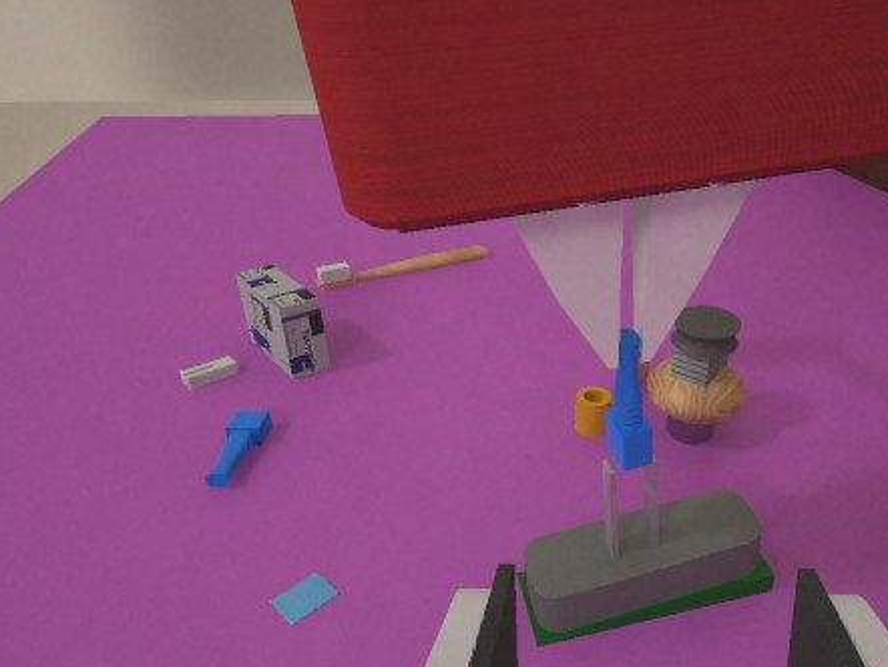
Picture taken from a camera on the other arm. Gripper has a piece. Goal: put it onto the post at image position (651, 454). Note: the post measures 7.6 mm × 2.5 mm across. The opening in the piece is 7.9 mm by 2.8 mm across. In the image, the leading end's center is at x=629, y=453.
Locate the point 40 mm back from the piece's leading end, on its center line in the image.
x=626, y=358
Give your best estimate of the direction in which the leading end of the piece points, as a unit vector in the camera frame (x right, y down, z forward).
[0.05, 0.82, 0.57]
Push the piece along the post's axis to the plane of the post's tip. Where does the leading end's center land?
x=629, y=458
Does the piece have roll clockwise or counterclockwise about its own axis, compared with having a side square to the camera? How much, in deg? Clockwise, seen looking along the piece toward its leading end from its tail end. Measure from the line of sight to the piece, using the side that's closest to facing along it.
Counterclockwise, 23°
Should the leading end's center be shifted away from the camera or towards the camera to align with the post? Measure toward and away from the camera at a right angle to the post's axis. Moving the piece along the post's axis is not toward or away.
Away
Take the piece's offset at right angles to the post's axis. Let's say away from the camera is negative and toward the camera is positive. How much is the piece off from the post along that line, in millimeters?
+2.3 mm
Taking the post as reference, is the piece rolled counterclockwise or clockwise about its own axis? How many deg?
Counterclockwise, 3°
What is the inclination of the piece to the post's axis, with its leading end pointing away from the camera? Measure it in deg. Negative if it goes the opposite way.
1
